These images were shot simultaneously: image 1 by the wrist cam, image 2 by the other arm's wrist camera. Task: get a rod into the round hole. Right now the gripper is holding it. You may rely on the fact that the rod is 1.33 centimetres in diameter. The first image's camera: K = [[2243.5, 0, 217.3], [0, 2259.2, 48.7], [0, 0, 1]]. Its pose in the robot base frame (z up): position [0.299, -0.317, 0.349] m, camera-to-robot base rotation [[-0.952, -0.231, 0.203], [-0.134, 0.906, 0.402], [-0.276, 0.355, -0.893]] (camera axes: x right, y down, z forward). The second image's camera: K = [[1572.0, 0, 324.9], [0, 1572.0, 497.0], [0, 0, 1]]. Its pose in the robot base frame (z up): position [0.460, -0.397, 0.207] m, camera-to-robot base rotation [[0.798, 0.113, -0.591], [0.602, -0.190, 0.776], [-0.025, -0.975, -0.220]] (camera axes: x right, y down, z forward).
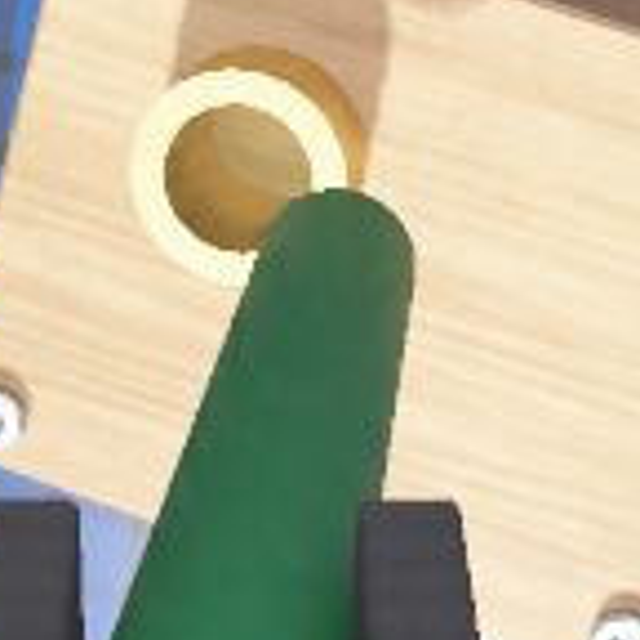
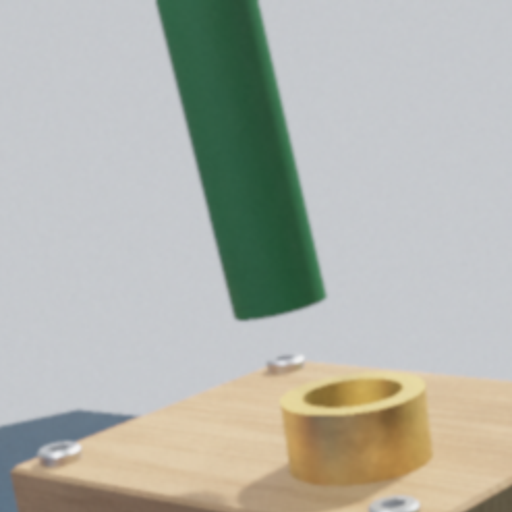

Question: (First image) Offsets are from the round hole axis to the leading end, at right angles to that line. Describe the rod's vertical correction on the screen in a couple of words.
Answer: Move it up

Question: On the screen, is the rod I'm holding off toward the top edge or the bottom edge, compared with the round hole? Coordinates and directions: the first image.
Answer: bottom
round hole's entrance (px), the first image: [237, 179]
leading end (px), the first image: [337, 264]
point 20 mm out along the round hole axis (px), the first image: [179, 246]
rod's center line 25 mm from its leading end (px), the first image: [309, 371]
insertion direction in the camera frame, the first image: [0.24, -0.22, 0.95]
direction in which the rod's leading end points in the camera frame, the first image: [0.13, -0.22, 0.97]
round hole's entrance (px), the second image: [352, 392]
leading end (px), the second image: [280, 307]
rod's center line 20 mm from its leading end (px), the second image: [246, 163]
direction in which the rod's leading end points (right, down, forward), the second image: [0.22, 0.93, 0.28]
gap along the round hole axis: 11.1 mm
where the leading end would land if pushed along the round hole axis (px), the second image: [291, 384]
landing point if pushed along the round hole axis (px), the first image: [361, 226]
